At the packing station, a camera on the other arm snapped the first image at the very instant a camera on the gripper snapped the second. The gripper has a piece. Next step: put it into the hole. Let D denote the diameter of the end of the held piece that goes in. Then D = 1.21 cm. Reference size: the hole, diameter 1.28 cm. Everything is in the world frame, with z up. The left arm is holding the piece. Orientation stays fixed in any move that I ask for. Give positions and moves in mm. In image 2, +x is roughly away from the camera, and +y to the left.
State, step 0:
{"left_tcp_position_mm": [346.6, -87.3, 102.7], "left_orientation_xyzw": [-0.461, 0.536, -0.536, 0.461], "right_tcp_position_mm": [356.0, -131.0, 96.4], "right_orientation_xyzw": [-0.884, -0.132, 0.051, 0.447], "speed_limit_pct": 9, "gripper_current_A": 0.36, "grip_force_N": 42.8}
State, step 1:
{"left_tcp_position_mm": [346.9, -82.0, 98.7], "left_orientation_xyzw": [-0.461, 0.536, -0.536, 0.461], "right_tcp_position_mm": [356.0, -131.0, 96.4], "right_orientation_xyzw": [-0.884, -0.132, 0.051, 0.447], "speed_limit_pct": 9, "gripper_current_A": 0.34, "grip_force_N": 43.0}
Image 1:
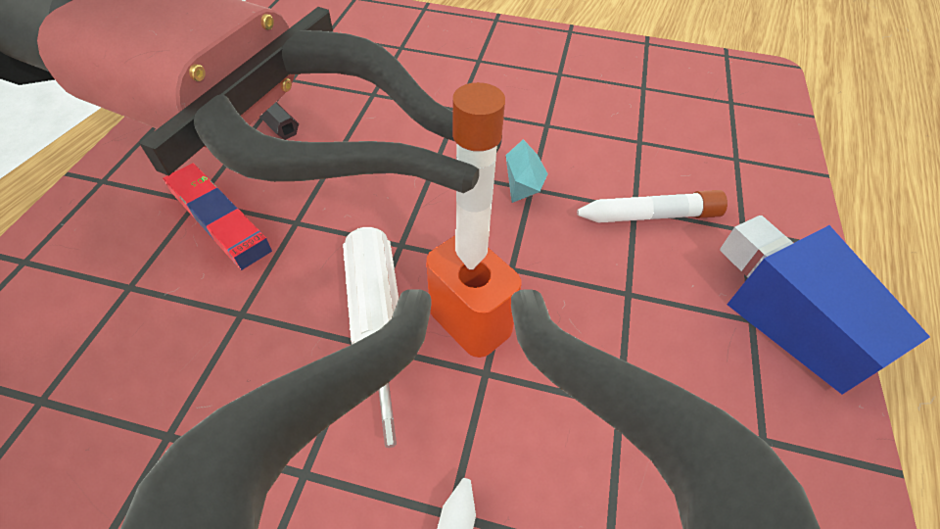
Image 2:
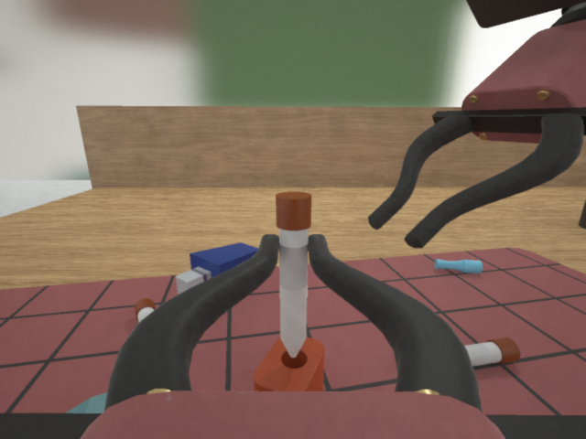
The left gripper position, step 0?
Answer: [346.6, -87.3, 102.7]
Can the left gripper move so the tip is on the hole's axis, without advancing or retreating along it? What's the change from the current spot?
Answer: [1.9, -0.8, 0.0]
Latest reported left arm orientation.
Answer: [-0.461, 0.536, -0.536, 0.461]
